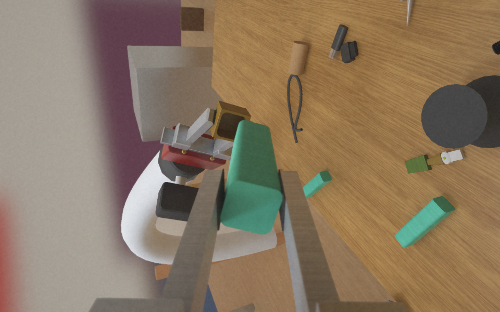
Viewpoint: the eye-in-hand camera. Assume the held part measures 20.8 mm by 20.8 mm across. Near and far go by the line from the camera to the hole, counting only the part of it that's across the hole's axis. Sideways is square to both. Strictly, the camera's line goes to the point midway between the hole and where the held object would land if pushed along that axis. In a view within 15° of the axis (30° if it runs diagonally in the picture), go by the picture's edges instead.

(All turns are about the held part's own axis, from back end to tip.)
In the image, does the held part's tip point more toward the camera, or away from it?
Away
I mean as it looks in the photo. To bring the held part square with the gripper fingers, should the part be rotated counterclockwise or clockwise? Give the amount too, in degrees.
Counterclockwise, 14.7 degrees
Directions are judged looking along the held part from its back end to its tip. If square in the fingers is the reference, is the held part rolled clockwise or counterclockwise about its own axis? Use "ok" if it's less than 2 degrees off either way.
Clockwise
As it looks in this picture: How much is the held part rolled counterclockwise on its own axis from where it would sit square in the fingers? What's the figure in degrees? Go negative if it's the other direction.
-14.7
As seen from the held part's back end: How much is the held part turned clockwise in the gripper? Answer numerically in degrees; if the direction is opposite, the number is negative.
14.7
